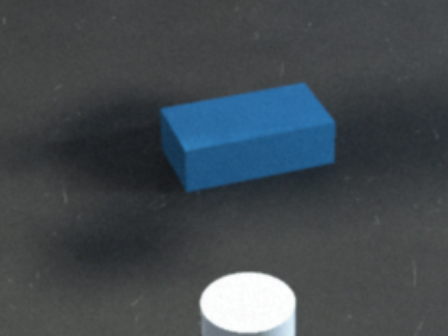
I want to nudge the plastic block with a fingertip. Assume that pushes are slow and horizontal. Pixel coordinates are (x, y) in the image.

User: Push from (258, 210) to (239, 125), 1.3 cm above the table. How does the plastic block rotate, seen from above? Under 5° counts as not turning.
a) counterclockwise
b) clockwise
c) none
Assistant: b
